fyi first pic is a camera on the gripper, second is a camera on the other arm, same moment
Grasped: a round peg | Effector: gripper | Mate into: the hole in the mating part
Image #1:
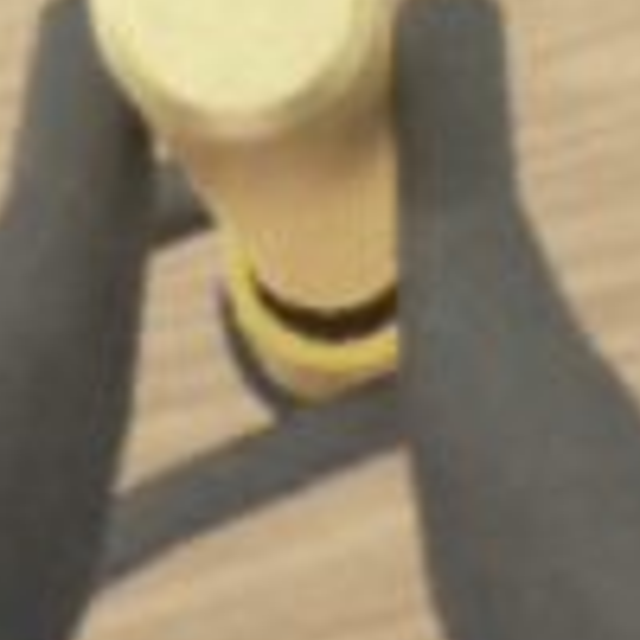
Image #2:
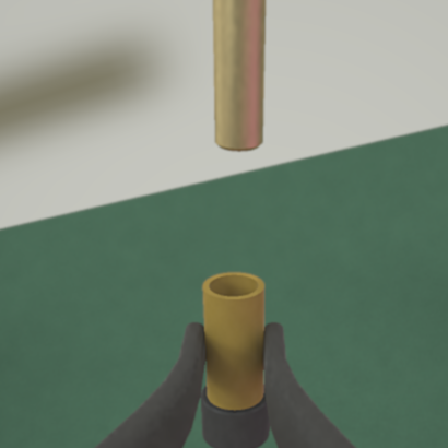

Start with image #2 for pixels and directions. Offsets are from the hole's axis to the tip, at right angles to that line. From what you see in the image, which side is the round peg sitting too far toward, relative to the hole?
The right
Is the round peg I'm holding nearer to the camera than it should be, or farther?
It's nearer than it should be.
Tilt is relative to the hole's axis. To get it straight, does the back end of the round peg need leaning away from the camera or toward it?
Away from the camera
